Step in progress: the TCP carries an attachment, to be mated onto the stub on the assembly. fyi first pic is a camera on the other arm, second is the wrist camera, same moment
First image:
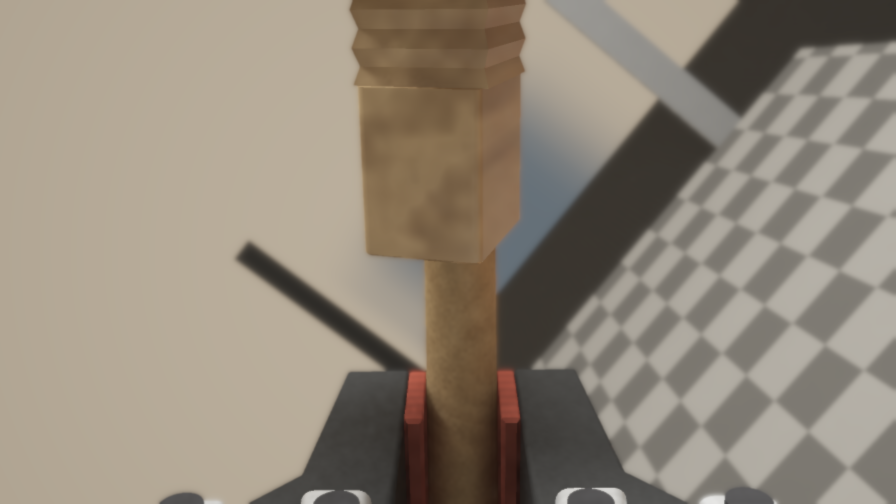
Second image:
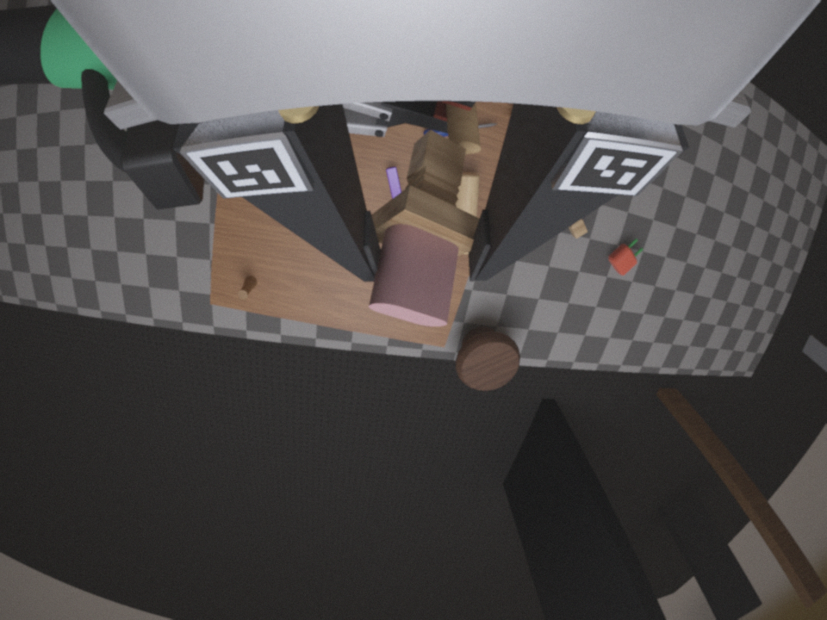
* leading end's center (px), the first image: (447, 236)
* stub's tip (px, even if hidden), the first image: (459, 243)
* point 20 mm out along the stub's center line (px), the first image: (457, 90)
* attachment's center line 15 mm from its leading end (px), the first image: (444, 109)
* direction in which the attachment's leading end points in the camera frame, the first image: [0.02, 0.95, 0.31]
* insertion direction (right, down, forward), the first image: [0.02, 0.99, 0.12]
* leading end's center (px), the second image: (440, 146)
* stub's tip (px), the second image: (464, 147)
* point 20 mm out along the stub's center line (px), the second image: (467, 187)
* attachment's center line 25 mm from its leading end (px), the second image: (430, 194)
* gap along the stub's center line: 2.1 mm
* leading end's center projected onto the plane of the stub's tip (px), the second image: (439, 142)
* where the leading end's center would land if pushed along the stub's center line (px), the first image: (447, 254)
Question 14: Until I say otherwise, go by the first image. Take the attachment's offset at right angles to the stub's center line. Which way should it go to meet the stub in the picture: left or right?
Right
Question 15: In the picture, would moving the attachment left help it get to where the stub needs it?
No
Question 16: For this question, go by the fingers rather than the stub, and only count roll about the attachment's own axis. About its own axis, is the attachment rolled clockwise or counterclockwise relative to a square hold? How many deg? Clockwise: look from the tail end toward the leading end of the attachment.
32° clockwise
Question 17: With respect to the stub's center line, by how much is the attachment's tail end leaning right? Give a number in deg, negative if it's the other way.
0
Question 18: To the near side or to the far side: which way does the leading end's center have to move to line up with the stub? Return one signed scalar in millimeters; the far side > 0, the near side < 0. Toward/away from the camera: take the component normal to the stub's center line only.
11.8
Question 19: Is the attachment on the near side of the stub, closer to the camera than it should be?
Yes
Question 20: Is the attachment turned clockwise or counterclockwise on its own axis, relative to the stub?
clockwise
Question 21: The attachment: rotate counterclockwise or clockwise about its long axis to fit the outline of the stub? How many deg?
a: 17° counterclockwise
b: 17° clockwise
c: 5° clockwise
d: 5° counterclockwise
a
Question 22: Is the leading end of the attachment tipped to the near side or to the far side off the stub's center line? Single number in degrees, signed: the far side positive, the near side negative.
11
